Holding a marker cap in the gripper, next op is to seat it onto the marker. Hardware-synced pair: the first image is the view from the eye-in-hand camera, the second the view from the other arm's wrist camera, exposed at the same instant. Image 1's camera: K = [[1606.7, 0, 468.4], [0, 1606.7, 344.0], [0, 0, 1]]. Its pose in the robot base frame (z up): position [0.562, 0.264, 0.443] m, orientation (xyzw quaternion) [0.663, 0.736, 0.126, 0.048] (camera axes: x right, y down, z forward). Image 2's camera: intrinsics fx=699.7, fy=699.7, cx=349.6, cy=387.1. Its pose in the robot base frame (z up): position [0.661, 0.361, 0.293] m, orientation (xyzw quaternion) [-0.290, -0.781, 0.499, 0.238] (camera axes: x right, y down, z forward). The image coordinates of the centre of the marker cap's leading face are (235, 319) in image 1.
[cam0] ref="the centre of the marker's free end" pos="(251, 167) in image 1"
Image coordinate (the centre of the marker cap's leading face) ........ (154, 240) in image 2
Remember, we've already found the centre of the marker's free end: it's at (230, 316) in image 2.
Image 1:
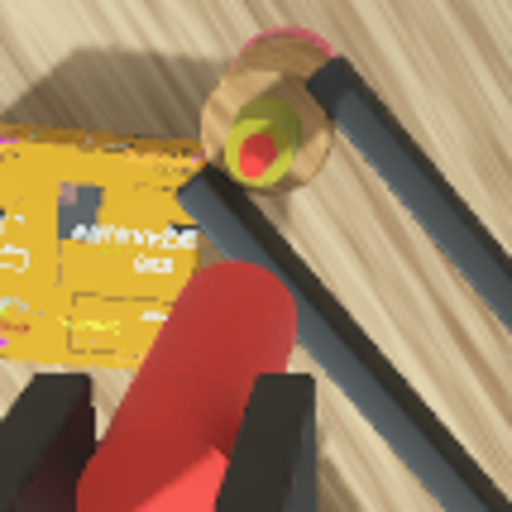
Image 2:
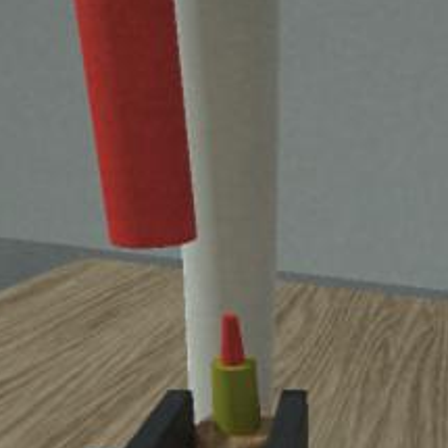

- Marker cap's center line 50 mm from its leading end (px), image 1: (163, 502)
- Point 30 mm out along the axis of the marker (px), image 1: (224, 229)
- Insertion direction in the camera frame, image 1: [-0.04, -0.31, 0.95]
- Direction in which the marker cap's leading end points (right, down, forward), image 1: [-0.02, -0.31, 0.95]
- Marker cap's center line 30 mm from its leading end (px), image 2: (128, 29)
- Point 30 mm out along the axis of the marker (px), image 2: (217, 142)
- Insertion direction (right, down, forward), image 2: [0.00, 0.92, 0.40]
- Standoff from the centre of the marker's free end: 15.9 mm
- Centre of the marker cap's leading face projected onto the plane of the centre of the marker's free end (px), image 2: (164, 334)
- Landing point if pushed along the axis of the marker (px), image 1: (249, 280)

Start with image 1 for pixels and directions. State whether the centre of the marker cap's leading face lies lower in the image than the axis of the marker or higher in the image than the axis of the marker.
Lower

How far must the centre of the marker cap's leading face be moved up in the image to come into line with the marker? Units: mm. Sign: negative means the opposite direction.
13.8

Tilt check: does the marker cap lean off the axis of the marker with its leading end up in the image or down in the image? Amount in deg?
0°

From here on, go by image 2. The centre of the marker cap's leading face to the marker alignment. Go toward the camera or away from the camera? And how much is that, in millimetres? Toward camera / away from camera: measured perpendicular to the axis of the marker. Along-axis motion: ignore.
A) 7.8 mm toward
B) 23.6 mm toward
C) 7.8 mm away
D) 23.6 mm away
C
